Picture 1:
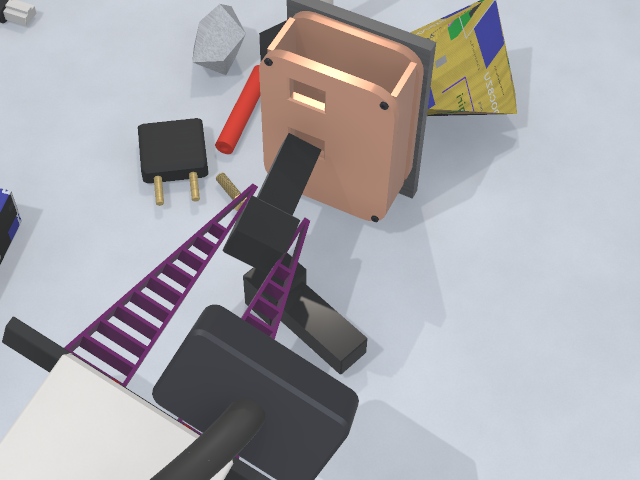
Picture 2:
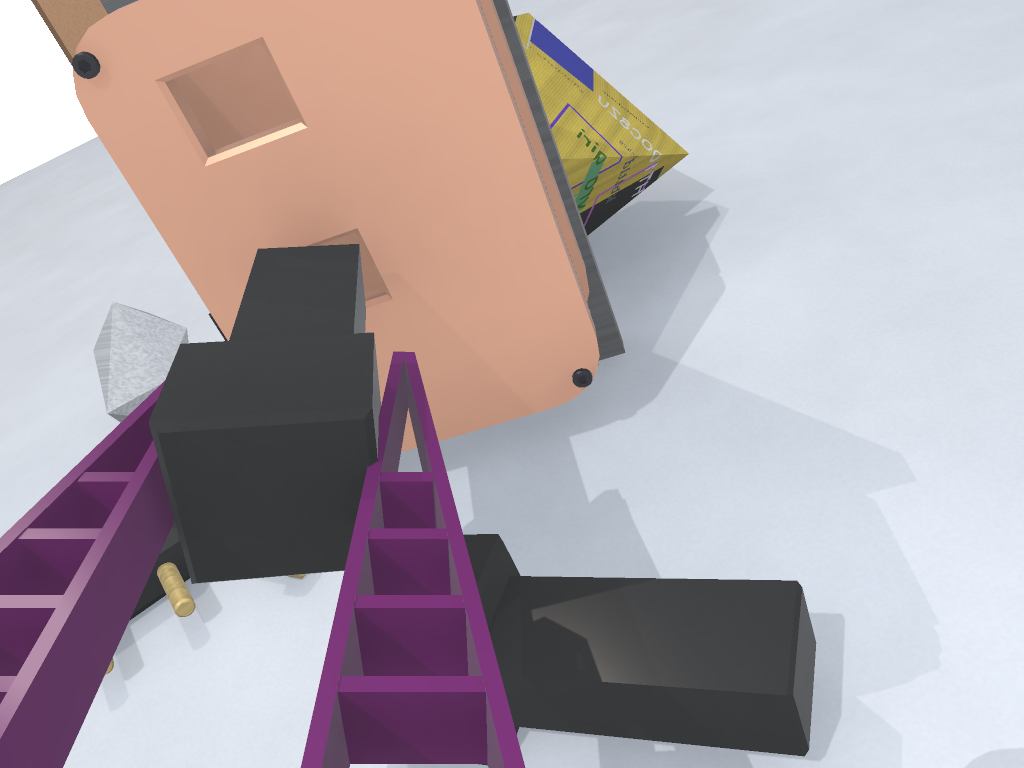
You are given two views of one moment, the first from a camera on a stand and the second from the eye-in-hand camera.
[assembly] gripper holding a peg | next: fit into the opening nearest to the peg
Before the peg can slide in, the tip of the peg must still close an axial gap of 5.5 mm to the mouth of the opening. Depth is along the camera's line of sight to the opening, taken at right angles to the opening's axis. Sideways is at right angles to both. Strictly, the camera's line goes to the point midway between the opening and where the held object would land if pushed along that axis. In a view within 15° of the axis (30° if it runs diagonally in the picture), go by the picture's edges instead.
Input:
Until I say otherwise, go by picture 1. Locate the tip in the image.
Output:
[301, 147]
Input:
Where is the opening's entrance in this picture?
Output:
[306, 144]
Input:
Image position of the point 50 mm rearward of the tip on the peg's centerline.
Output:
[265, 226]
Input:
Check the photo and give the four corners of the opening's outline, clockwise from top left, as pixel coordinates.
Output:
[289, 128], [323, 141], [322, 159], [289, 146]
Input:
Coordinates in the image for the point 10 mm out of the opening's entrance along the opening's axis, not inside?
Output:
[297, 158]
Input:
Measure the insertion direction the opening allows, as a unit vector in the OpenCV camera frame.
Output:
[0.45, -0.74, 0.51]
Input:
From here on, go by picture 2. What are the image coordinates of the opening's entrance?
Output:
[327, 281]
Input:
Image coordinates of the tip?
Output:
[313, 278]
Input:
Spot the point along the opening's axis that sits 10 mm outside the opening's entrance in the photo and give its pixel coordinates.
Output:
[317, 306]
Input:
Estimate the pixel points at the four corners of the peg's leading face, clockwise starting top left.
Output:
[262, 250], [356, 245], [362, 306], [272, 311]
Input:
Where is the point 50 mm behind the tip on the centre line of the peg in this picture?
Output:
[288, 431]
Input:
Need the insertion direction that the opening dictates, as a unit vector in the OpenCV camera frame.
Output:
[0.00, -0.56, 0.83]
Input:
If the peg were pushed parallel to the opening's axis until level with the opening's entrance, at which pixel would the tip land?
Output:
[319, 265]
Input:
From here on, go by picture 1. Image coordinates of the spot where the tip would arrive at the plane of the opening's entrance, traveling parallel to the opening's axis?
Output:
[306, 139]
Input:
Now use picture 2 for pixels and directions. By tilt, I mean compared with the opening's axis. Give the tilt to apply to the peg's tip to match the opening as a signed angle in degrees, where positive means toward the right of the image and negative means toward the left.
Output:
+5°
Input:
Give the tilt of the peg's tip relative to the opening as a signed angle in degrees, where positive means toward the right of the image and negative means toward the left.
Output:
-5°
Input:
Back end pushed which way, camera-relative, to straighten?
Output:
Away from the camera.
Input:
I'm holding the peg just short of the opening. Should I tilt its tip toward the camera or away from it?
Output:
Toward the camera.
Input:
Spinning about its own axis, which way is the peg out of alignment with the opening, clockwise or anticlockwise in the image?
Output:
It's out clockwise.
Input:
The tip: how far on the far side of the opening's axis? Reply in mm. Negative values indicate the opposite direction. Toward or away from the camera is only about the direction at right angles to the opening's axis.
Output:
-2.4
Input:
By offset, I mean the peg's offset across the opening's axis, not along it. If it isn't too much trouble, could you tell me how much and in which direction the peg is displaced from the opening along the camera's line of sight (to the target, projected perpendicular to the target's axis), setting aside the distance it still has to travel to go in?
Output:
2.4 mm toward the camera
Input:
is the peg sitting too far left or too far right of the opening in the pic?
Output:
too far left
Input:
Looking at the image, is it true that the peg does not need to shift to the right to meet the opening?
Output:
No
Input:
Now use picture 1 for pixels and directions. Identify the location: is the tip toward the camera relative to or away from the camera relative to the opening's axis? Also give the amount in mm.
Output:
toward, 3.2 mm
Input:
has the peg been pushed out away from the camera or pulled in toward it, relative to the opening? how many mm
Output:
pulled in toward the camera, 3.2 mm
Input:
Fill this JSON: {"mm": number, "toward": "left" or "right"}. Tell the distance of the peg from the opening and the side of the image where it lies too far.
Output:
{"mm": 1.2, "toward": "left"}
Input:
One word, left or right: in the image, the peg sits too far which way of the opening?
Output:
left
